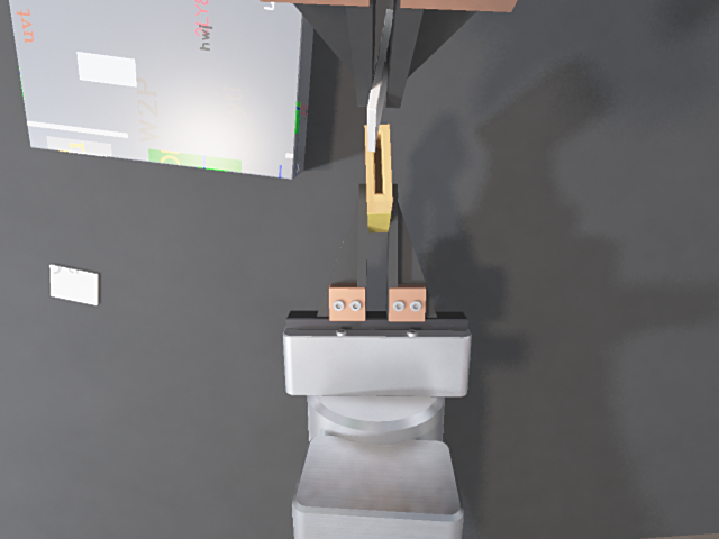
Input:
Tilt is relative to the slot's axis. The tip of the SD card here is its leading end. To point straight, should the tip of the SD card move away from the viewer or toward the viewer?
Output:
toward
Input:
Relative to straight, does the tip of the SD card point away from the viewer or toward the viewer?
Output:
away
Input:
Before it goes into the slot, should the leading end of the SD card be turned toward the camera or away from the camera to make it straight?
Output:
toward
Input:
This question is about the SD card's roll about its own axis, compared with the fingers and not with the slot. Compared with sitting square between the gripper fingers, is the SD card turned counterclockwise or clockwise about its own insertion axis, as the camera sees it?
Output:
Clockwise
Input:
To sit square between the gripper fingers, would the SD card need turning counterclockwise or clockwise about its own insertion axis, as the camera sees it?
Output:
Counterclockwise
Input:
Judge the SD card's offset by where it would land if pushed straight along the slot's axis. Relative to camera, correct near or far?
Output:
Near
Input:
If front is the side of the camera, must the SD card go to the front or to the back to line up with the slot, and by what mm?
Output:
To the front, 2.4 mm.
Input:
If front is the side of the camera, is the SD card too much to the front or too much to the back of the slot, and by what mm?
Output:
Too much to the back, 2.4 mm.
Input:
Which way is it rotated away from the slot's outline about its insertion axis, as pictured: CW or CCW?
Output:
CW
